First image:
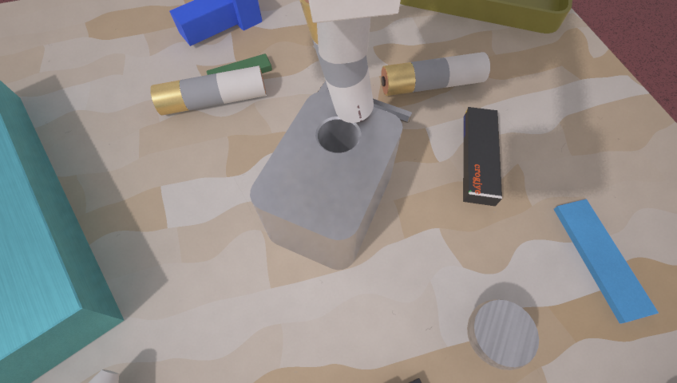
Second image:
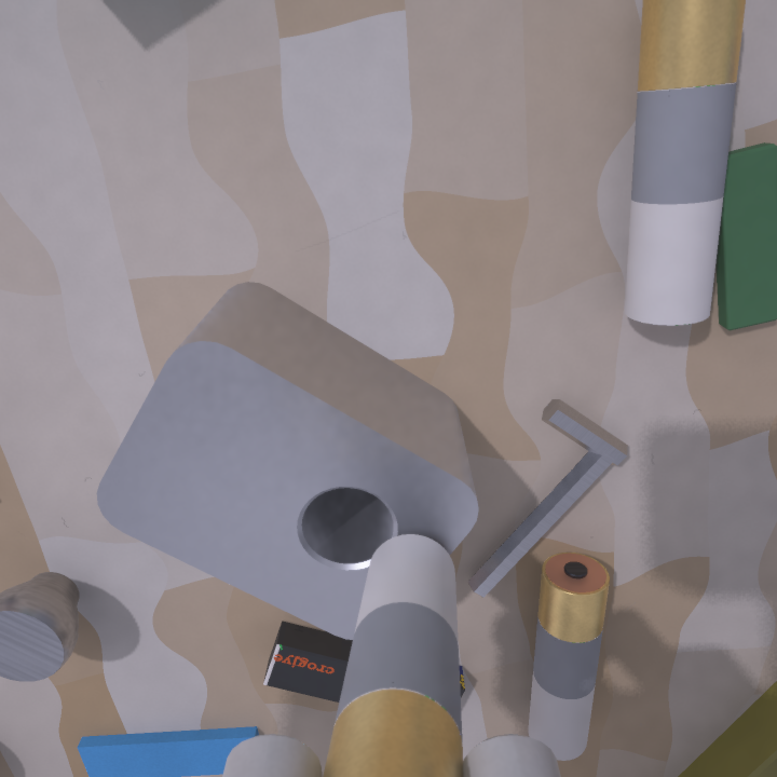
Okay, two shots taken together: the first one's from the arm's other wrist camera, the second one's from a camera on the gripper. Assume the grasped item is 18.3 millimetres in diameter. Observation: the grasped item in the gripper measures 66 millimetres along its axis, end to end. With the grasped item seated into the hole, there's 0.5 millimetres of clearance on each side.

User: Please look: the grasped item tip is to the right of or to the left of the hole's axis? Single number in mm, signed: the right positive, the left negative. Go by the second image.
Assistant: 14

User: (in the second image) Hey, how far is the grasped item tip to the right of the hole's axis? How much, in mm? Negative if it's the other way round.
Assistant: 14

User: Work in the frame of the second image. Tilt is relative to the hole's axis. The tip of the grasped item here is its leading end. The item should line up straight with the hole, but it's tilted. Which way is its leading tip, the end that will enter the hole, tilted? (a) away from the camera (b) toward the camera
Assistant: a

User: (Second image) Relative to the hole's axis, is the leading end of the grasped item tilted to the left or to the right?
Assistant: Right

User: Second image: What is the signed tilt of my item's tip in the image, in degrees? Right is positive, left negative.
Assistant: 5°

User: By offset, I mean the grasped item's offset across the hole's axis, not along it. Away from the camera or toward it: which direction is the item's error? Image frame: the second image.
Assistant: Away from the camera.

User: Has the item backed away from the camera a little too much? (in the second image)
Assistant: Yes
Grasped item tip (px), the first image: (354, 106)
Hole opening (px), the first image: (338, 134)
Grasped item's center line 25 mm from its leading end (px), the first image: (346, 71)
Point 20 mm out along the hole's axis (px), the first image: (338, 104)
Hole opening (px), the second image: (347, 529)
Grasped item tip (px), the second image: (411, 573)
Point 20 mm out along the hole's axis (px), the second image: (340, 596)
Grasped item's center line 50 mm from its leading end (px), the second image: (395, 756)
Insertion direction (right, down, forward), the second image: [0.00, -0.40, 0.92]
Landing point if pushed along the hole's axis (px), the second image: (411, 567)
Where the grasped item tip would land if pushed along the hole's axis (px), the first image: (354, 109)

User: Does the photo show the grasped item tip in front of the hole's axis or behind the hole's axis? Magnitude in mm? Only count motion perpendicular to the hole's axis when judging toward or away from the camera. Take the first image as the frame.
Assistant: Behind, 15 mm

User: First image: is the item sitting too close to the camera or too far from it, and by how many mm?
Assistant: too far from the camera, 15 mm
